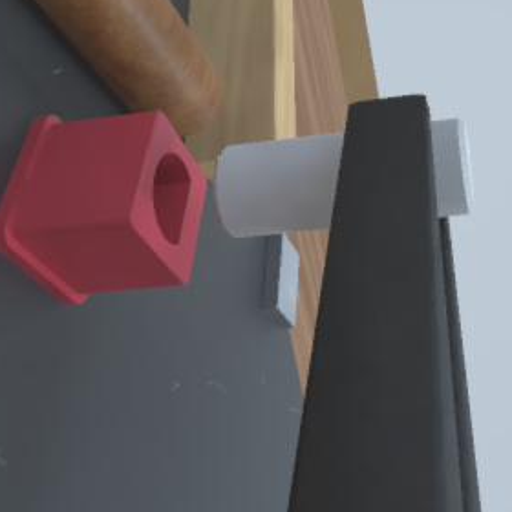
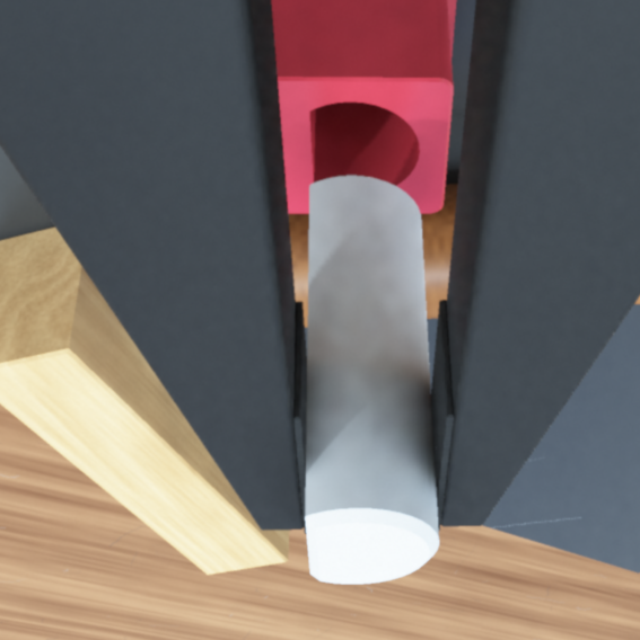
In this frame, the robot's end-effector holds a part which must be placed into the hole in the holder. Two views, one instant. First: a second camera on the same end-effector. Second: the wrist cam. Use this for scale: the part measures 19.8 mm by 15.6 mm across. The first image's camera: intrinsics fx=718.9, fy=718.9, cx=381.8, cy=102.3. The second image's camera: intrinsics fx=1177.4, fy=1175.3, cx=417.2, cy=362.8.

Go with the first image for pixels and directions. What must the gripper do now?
It's lined up and straight, so slide it straight in.
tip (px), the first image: (229, 192)
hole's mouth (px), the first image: (174, 198)
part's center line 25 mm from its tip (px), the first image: (341, 179)
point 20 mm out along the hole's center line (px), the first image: (262, 188)
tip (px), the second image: (351, 216)
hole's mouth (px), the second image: (351, 151)
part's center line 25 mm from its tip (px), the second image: (353, 363)
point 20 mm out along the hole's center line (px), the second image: (351, 258)
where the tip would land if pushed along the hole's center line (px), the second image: (351, 152)
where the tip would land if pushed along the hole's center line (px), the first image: (174, 198)
